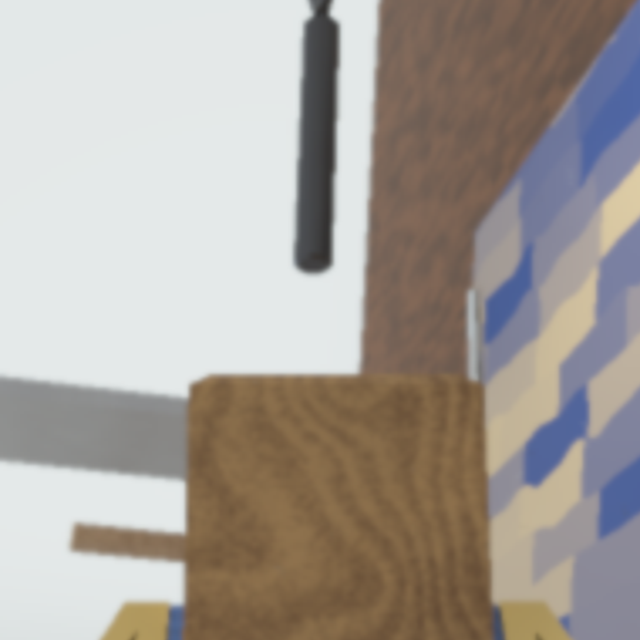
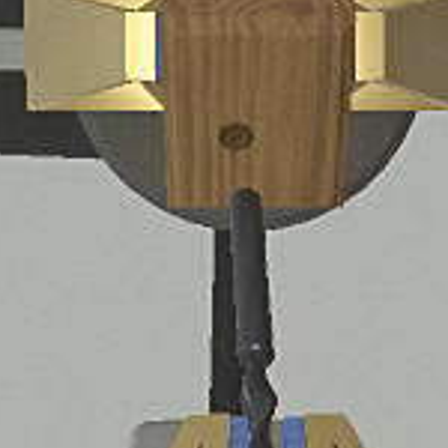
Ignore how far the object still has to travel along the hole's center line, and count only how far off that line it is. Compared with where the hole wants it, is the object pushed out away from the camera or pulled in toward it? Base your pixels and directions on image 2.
Pulled in
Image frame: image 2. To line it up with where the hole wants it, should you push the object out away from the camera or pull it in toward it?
Push out
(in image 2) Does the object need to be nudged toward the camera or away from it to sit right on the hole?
Away from it
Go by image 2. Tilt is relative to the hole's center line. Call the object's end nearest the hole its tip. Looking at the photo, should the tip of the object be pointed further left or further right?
It should be pointed further right.
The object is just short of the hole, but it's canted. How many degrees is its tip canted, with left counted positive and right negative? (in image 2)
+2.1°
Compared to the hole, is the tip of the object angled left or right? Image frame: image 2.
Left.
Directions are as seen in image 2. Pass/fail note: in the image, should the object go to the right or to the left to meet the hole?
To the left
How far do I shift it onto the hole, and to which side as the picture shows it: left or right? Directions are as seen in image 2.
1 mm to the left
